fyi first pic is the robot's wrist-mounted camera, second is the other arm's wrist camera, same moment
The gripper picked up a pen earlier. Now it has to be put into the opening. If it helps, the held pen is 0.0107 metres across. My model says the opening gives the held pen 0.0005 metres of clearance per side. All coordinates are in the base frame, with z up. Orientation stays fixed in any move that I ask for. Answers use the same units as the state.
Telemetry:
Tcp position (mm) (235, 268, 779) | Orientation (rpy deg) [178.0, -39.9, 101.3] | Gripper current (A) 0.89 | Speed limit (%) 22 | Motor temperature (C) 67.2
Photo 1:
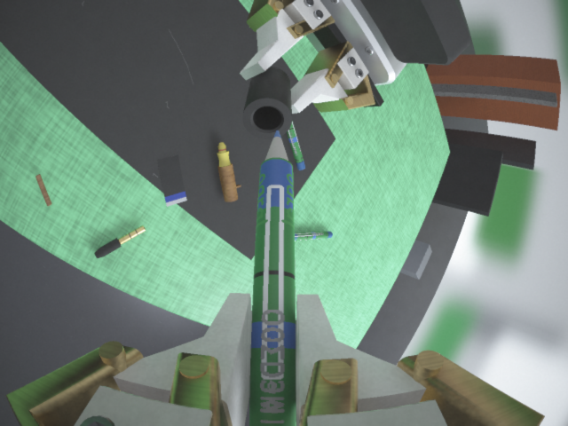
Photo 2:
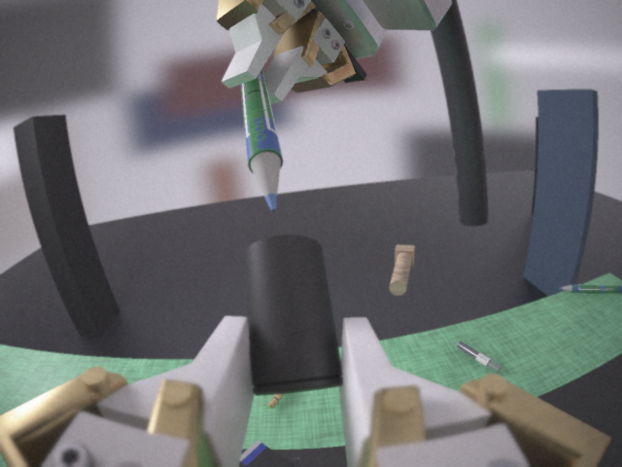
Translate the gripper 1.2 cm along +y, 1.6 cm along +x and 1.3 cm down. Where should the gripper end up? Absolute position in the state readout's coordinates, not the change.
(251, 280, 766)
